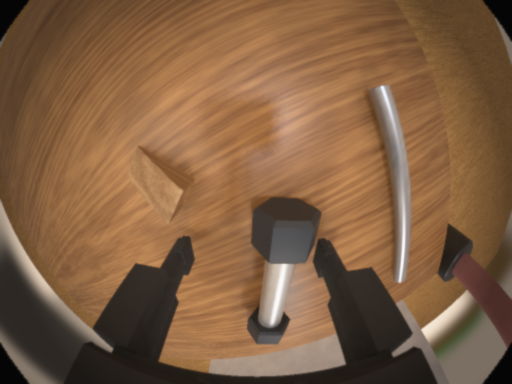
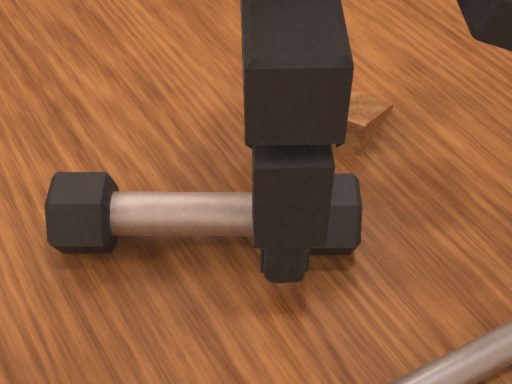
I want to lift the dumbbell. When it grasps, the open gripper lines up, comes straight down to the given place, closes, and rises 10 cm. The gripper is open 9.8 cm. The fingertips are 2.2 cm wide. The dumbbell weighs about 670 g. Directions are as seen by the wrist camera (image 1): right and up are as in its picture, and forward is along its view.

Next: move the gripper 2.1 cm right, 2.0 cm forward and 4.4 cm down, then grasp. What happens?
It's held firmly, and lifts cleanly.
